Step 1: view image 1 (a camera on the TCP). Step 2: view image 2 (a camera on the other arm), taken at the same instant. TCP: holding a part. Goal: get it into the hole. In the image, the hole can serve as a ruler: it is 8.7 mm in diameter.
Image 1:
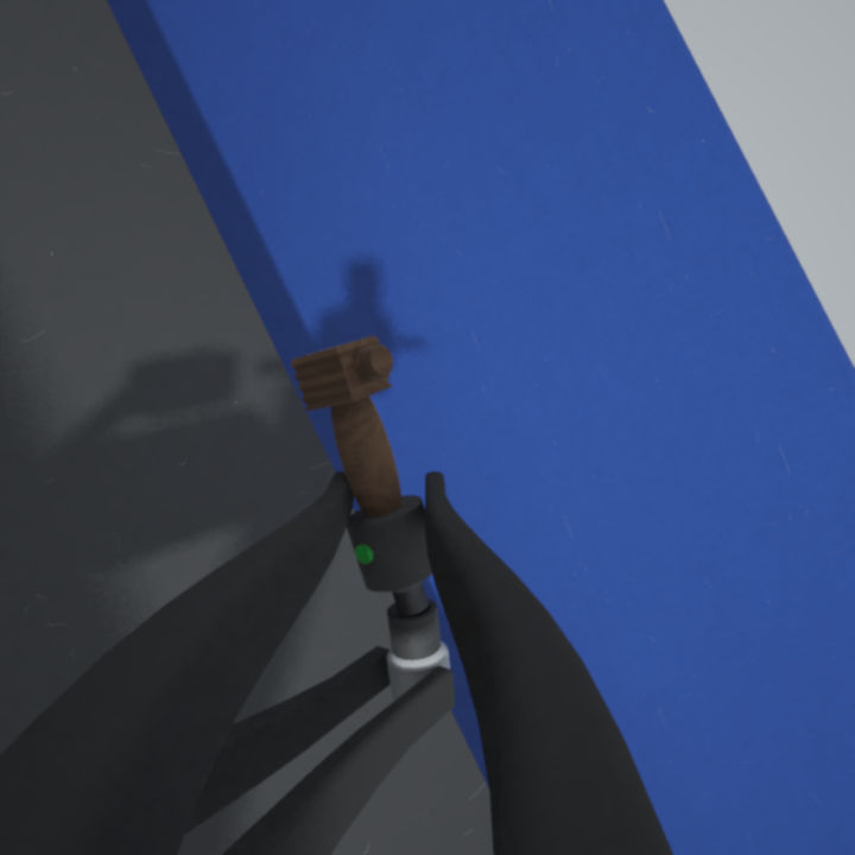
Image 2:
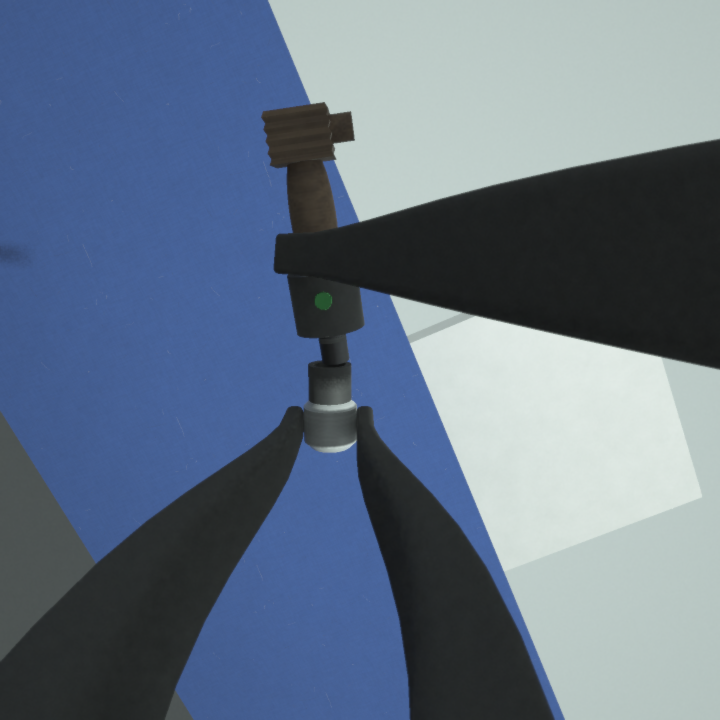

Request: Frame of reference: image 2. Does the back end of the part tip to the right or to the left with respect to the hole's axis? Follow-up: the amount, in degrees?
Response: Left, 8 degrees
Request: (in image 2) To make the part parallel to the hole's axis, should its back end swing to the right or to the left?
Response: Right
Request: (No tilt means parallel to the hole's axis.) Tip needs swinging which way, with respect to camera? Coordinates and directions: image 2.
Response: Toward the camera.
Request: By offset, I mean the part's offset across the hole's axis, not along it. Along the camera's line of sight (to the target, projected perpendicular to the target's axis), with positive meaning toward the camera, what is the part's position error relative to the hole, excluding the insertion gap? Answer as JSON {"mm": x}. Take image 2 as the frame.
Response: {"mm": 1.4}
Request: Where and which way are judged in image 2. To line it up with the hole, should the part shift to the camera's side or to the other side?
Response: the other side
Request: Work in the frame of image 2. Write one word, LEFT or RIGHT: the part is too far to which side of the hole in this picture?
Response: RIGHT
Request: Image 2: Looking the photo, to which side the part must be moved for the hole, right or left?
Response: Left
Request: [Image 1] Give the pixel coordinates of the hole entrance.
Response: (411,608)
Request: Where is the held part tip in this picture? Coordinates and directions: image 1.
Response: (413,607)
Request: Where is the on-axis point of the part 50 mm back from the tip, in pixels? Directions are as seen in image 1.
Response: (352,408)
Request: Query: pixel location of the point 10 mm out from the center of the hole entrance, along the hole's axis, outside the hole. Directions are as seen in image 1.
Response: (406,569)
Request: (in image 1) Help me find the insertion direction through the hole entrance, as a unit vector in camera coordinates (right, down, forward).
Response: [0.11, 0.98, 0.19]
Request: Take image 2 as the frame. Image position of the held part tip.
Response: (336,360)
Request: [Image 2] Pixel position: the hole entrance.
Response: (329,364)
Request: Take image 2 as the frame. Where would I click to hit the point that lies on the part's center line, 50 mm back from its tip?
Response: (306,171)
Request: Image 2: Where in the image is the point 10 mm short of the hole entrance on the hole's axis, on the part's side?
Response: (329,328)
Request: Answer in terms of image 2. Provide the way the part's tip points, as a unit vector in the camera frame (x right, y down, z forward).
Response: [0.14, 0.95, 0.28]
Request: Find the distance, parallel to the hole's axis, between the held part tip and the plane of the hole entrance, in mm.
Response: 1.2 mm
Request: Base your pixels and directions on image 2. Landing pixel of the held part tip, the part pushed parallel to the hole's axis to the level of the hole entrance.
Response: (336,364)
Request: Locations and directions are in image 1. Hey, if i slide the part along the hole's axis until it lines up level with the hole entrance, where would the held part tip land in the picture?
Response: (414,612)
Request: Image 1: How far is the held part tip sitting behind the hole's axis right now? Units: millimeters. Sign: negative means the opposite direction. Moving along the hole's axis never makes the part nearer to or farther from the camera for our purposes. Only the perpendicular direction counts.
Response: -2.2
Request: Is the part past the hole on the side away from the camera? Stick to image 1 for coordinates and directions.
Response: No
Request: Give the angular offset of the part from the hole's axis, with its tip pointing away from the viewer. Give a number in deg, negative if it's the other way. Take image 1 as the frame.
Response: -1
